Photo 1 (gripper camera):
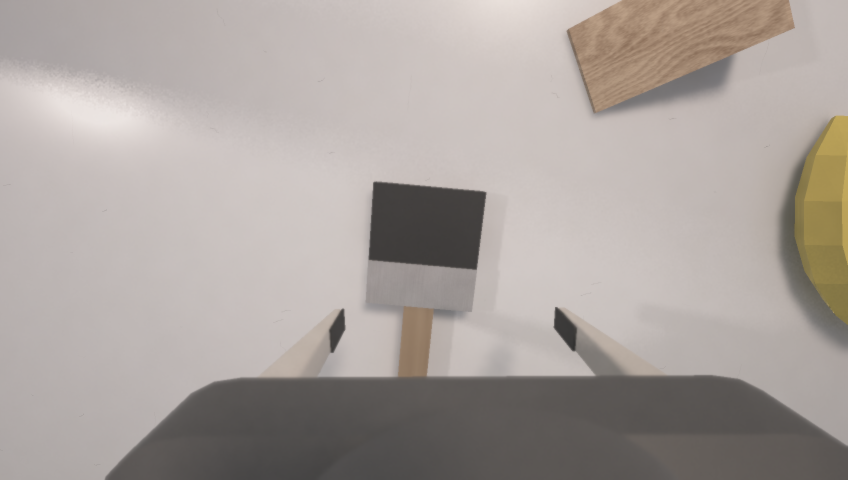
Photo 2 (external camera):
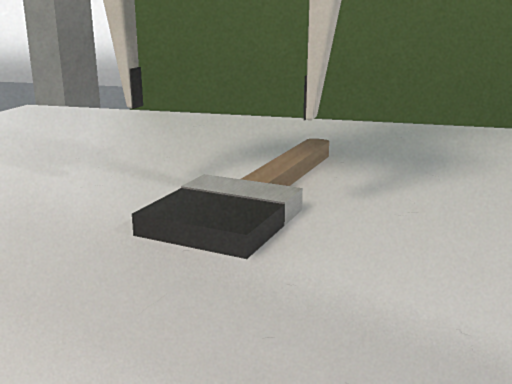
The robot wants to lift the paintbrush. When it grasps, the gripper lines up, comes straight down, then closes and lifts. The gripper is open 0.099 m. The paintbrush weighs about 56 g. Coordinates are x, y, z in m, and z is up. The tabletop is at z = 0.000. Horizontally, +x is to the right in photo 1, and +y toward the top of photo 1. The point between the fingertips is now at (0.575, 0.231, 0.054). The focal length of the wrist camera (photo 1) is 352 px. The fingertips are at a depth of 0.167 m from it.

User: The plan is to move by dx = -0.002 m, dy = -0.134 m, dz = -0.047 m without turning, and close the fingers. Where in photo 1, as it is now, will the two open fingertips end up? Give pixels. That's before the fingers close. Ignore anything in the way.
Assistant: (366, 474) and (512, 474)

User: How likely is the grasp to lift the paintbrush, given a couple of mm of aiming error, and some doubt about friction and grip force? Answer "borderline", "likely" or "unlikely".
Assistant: borderline
